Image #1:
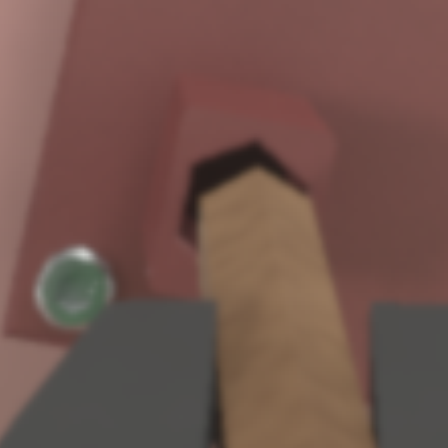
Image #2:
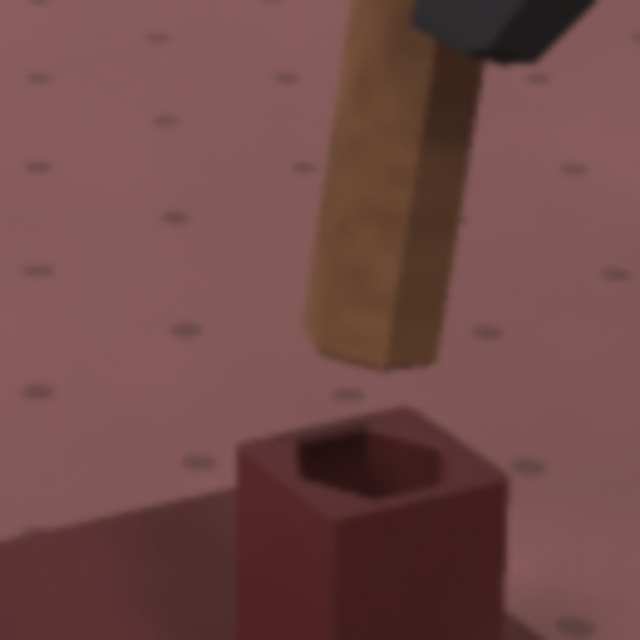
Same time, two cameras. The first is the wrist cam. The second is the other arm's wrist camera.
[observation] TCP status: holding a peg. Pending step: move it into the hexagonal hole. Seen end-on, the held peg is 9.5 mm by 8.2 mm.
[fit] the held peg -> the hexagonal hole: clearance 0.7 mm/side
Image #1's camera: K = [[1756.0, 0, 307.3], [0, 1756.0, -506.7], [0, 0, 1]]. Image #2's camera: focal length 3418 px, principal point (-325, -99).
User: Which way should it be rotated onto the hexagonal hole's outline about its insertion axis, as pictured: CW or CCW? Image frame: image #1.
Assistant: CW
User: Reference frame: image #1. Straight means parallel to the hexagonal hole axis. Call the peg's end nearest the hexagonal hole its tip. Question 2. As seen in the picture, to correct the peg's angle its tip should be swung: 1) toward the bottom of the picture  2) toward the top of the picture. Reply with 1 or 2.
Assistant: 1
